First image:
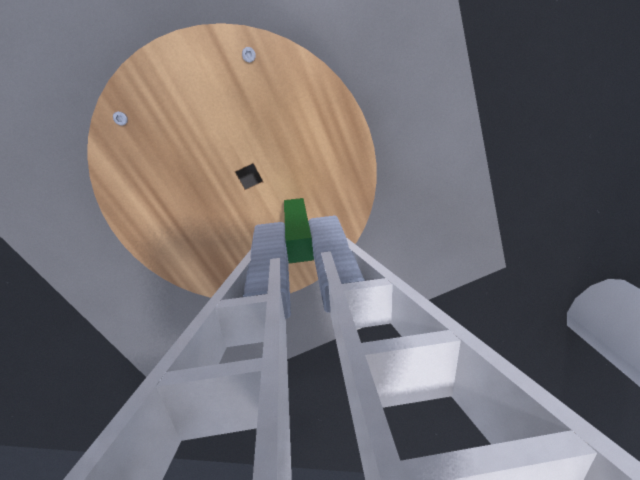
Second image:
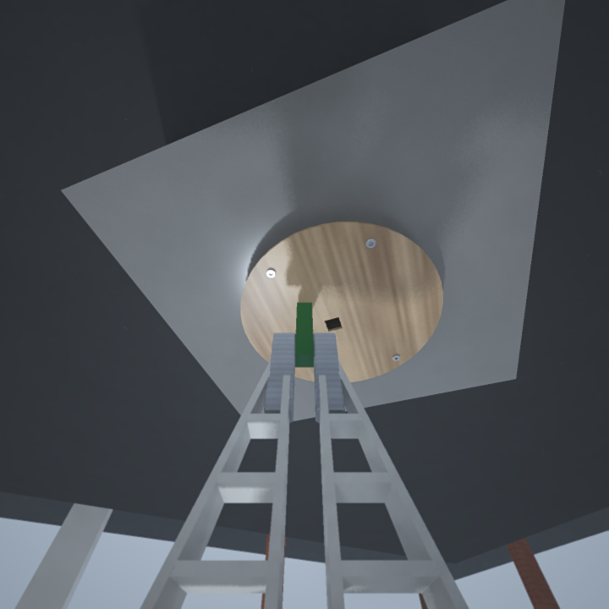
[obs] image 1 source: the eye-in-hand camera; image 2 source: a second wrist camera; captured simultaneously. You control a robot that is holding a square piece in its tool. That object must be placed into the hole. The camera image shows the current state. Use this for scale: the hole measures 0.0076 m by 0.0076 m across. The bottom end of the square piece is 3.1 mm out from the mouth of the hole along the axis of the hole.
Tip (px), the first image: (294, 208)
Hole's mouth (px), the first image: (249, 177)
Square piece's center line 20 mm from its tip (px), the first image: (297, 230)
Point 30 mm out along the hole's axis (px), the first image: (240, 205)
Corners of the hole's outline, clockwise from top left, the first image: (234, 172), (253, 163), (263, 182), (244, 190)
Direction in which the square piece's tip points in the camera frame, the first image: [-0.12, -0.44, 0.89]
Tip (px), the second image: (304, 308)
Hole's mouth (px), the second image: (333, 324)
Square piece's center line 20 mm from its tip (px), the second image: (304, 336)
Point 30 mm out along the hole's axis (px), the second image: (338, 369)
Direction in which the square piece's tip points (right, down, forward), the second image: [0.00, -0.59, 0.81]
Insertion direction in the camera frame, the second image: [0.01, -0.59, 0.81]
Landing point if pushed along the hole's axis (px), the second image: (304, 304)
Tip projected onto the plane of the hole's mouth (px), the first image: (294, 205)
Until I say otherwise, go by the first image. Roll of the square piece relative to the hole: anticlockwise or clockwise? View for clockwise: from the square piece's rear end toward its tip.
Clockwise
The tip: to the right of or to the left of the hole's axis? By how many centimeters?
1.71 cm right
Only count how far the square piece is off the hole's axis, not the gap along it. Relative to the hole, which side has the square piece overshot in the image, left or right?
Right
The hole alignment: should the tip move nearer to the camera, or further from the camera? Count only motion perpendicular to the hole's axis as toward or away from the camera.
Nearer
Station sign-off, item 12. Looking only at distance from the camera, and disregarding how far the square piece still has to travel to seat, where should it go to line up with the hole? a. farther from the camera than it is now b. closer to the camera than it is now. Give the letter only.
b
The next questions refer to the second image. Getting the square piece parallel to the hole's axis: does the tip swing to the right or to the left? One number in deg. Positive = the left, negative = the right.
0
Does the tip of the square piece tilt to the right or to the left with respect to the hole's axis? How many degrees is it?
0°
